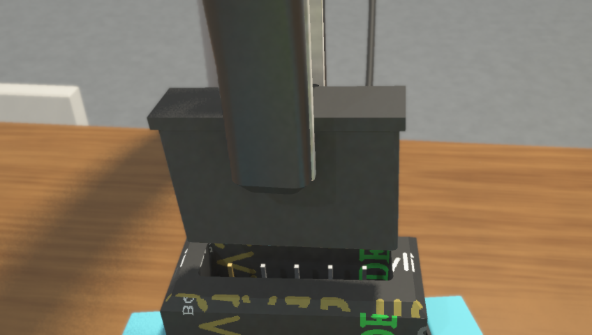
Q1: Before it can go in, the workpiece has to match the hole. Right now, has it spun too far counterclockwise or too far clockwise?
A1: clockwise

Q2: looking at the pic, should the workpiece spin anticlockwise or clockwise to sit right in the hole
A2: anticlockwise

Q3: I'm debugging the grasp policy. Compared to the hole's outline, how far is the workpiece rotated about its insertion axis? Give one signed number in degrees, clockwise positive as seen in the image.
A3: 4°

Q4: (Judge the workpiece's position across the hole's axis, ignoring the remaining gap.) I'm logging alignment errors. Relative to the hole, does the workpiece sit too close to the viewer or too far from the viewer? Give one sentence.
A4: It sits too close to the viewer.

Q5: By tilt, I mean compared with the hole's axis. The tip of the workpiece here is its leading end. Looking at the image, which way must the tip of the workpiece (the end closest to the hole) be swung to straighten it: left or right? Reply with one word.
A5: left

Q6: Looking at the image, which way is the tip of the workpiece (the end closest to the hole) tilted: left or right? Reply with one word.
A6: right

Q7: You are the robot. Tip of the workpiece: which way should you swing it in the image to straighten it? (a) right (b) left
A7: b
